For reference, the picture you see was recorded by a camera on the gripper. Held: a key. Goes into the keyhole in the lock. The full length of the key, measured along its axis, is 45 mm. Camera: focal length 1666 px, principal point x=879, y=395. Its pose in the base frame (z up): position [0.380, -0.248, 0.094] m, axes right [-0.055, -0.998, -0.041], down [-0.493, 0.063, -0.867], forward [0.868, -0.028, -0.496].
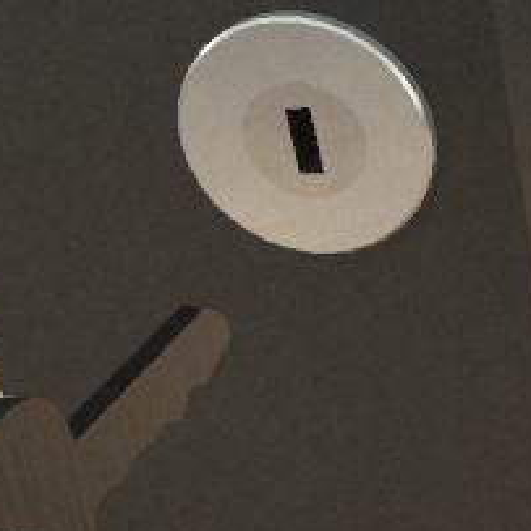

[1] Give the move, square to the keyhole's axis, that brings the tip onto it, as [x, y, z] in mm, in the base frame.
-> [0.2, 3.8, 1.7]

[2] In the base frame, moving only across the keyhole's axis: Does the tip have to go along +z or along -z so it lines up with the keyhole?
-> +z

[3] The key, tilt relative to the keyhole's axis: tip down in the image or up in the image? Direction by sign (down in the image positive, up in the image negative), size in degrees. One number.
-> 1

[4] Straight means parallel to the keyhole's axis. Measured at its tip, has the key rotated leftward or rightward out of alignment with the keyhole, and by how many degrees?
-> Rightward, 3°

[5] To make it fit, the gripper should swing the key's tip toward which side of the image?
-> Left

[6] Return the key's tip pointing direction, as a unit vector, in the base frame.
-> [0.99, -0.11, -0.03]

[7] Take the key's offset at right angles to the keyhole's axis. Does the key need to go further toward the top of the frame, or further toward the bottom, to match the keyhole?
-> Further toward the top

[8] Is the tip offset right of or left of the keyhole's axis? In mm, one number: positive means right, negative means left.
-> 3.8
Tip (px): x=215, y=327
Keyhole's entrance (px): x=304, y=141
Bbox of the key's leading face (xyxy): [201, 316, 230, 338]
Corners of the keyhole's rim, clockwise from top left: x=284, y=108, x=310, y=107, x=324, y=173, x=299, y=174
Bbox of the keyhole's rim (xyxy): [284, 107, 324, 174]
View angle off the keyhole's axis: 28°
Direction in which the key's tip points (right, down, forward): [0.06, -0.47, 0.88]
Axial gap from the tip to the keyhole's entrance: 38.3 mm
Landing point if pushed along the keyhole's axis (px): x=344, y=155
